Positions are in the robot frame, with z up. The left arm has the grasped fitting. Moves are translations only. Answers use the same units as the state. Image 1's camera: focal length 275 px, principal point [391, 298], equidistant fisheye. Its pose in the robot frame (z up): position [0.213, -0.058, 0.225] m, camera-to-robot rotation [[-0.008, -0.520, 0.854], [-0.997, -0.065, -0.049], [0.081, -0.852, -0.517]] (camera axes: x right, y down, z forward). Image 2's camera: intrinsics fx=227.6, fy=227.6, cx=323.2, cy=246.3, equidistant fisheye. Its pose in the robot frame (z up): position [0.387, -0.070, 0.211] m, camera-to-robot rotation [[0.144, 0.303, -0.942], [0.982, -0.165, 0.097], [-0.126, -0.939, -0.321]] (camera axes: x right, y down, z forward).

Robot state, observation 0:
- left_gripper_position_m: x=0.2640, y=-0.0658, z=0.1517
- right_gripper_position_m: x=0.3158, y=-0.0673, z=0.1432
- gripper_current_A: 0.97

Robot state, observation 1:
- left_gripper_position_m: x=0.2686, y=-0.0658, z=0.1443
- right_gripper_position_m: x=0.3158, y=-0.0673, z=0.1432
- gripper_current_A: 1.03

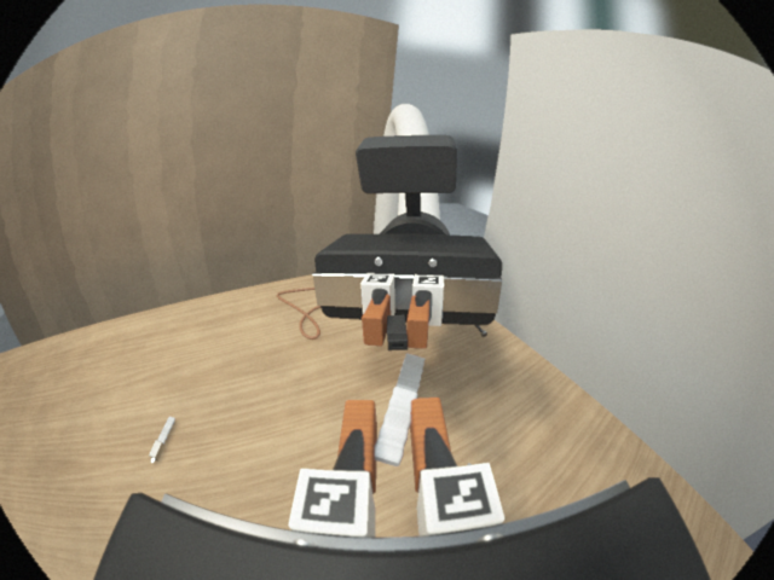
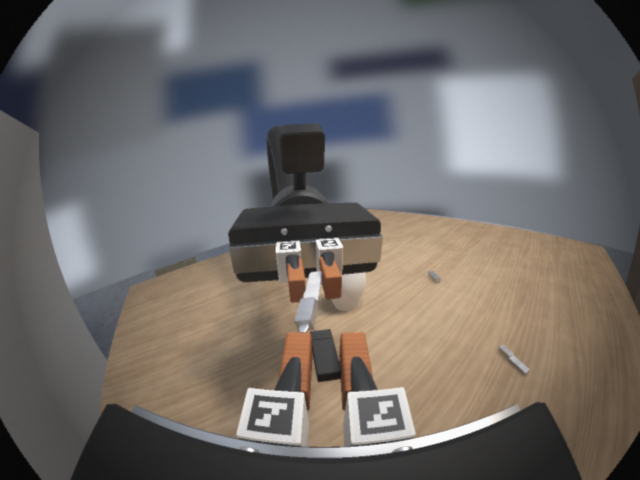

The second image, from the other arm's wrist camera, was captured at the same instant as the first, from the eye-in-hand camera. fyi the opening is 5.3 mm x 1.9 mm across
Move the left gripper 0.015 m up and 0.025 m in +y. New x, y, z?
x=0.2686, y=-0.0408, z=0.1593
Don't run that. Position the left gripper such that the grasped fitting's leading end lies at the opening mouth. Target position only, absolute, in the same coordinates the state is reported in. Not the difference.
x=0.2733, y=-0.0579, z=0.1453
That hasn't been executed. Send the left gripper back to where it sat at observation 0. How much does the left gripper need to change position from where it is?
x=-0.0046, y=0.0000, z=0.0074
